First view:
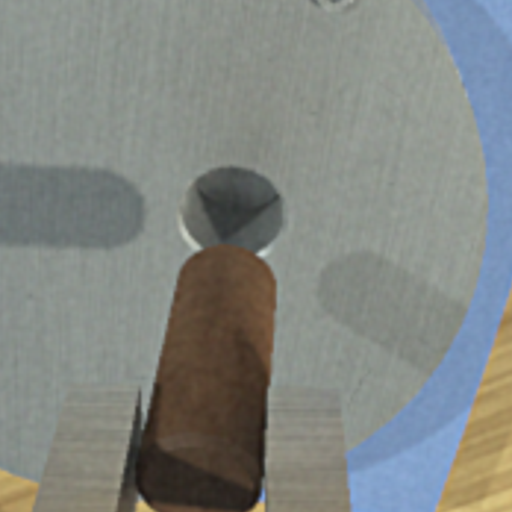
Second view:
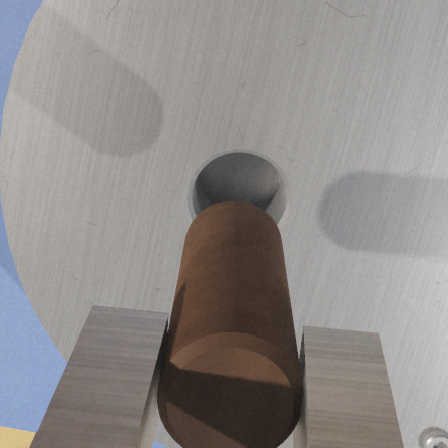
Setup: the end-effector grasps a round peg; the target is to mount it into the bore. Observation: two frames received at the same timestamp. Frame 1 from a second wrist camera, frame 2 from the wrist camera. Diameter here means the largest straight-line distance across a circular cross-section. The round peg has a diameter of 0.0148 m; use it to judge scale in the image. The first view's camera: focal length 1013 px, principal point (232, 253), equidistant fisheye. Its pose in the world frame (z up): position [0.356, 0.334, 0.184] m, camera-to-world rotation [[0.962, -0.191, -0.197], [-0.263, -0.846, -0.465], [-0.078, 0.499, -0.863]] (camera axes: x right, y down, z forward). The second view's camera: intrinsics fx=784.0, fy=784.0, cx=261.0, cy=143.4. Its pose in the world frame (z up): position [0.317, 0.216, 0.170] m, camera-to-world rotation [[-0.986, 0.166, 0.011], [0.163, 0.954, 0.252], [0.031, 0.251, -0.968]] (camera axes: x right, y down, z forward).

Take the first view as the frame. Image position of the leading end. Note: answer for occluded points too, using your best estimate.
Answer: (227, 284)
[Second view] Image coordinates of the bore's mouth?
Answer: (239, 199)
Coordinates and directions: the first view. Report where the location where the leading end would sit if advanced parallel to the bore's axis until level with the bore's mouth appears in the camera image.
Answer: (238, 215)
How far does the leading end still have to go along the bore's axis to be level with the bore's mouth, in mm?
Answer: 21.7 mm
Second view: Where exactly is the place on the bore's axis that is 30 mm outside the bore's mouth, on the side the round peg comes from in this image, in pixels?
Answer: (240, 266)
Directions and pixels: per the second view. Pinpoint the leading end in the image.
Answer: (233, 244)
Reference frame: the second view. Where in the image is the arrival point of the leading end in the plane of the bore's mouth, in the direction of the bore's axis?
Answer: (233, 199)
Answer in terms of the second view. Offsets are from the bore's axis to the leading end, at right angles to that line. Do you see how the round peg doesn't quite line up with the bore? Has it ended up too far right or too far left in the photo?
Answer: It's ended up too far left.
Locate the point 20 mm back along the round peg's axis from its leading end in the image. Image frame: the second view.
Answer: (232, 301)
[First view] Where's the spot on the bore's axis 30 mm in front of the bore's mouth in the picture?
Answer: (215, 315)
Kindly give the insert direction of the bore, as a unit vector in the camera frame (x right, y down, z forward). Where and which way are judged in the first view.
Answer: [0.08, -0.50, 0.86]
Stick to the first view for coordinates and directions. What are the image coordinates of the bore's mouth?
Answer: (232, 215)
